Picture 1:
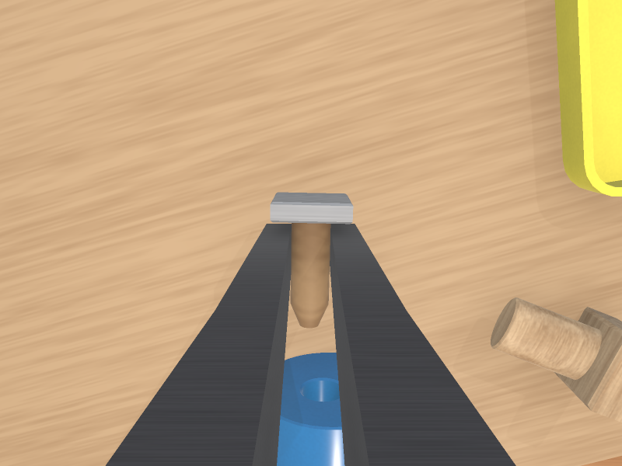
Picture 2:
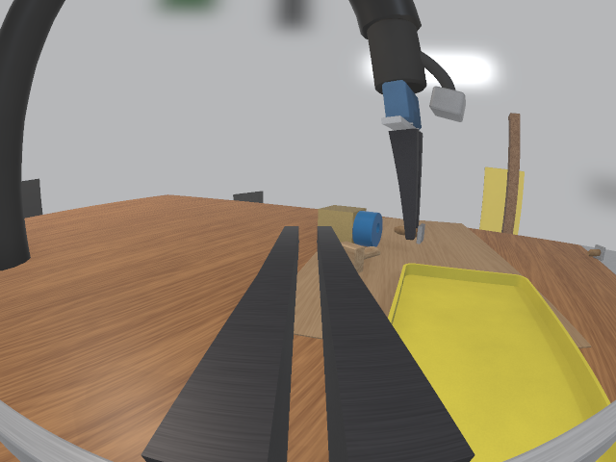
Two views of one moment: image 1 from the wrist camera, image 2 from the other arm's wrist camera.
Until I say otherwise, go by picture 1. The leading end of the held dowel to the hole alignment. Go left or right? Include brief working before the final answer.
Tip at (309, 324), hole at (323, 389)
Gap along the axis ≈ 18.2 mm
Pushed straight in, it lands at (309, 389)
Its miss has a component of 13.9 px left
Scale that way ≈ 3.8 px/mm
Offset = 13.9 / 3.8 = 3.7 mm
So: Right
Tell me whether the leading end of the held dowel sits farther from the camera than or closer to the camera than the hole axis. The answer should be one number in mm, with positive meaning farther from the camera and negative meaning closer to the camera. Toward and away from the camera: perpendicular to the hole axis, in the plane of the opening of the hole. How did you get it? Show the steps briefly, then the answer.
Picture 1: tip at (309, 324), hole at (323, 389)
Picture 2: tip at (394, 229), hole at (378, 227)
Let g be the gap along the axis, d the offset away from picture 1's camera, and s the offset to the right in picture 1
s ≈ -3.7 mm
In picture 1 it looks 15.8 mm out along the axis: 0.87 g + 0.49 d + 0.01 s = 15.8
In picture 2 it looks -0.9 mm across the axis (down is positive): 0.98 d + 0.21 s = -0.9
Solving: g = 18.3 mm, d = -0.1 mm
So: -0.1
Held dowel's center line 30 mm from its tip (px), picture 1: (311, 208)
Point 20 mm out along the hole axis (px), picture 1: (323, 317)
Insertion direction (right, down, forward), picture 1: [0.00, 0.98, 0.22]
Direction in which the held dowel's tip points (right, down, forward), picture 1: [-0.02, 0.98, 0.20]
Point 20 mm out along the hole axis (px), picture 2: (395, 230)
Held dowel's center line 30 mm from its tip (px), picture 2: (420, 233)
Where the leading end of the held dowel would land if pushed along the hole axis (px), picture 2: (379, 227)
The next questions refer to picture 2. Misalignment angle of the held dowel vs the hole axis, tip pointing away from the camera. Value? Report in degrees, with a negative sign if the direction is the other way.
1
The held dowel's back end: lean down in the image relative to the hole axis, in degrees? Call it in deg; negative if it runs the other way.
1
